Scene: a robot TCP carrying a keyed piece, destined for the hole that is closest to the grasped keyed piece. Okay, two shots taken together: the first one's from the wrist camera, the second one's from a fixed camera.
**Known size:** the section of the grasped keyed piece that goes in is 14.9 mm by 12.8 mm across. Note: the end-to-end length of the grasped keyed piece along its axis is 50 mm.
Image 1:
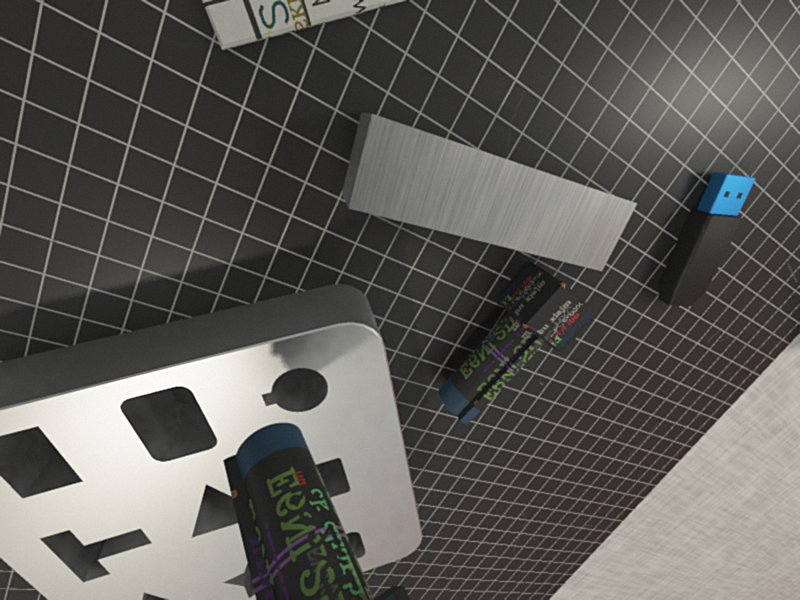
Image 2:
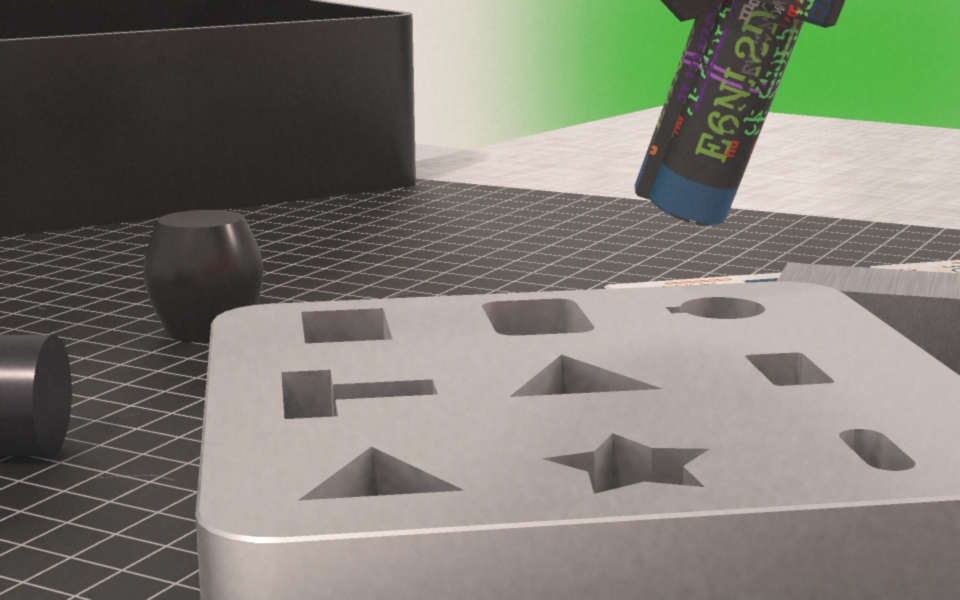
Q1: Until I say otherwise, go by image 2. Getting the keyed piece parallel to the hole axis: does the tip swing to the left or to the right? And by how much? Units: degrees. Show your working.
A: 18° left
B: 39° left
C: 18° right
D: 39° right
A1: Tip at [685, 208]
30 mm back along its center line: [754, 27]
If it were straight, that would be at [689, 12]
The difference has a component of 65.0 px to the right
At about 6.81 px/mm, that's 65.0 / 6.81 = 9.5 mm
Its rear end leans asin(9.5 / 30) = 18° that way, so its tip points to the left
Final answer: C

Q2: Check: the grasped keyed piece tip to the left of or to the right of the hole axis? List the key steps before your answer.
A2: Tip at [685, 208], hole at [722, 307]
Gap along the axis ≈ 15.7 mm
Pushed straight in, it lands at [683, 306]
Its miss has a component of 39.3 px to the left
Scale that way ≈ 6.44 px/mm
Offset = 39.3 / 6.44 = 6.1 mm
Final answer: left

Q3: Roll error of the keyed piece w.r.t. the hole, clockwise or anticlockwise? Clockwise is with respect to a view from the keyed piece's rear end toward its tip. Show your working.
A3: Across its tip, its midline runs from [643, 196] to [726, 221]
Matched to the hole, that would run from [644, 198] to [725, 218]
So it's rolled about 9° clockwise
Final answer: clockwise

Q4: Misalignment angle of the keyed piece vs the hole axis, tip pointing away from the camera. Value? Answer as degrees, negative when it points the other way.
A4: +8
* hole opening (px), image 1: [300, 390]
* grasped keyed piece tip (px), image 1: [269, 443]
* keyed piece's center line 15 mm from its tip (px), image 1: [293, 512]
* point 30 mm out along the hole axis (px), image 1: [301, 504]
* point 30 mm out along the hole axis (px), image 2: [727, 117]
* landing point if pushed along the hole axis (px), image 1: [273, 392]
